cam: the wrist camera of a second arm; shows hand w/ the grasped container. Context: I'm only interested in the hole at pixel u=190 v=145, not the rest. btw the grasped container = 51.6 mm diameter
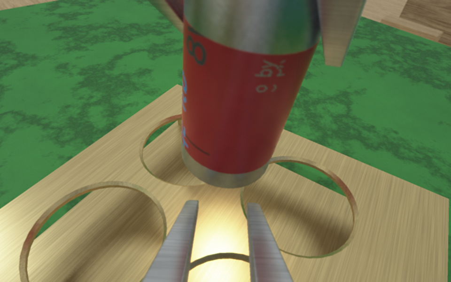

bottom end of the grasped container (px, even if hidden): (225, 152)
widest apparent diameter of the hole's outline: 96 px
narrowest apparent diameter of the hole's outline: 69 px
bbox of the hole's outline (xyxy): [142, 114, 237, 183]
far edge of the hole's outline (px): (193, 114)
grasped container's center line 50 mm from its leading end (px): (239, 82)
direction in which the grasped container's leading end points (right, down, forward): [-0.13, 0.67, 0.73]
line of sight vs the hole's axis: 44°
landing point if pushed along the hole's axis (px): (224, 162)

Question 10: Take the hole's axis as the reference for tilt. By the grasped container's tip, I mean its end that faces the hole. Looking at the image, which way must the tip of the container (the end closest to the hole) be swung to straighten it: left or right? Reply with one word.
right

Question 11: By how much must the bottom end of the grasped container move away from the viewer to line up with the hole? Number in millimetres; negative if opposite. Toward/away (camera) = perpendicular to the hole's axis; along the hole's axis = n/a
14.8

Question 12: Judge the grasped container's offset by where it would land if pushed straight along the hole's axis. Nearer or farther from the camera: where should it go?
farther

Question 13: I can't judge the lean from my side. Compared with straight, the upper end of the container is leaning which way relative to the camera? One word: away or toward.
toward
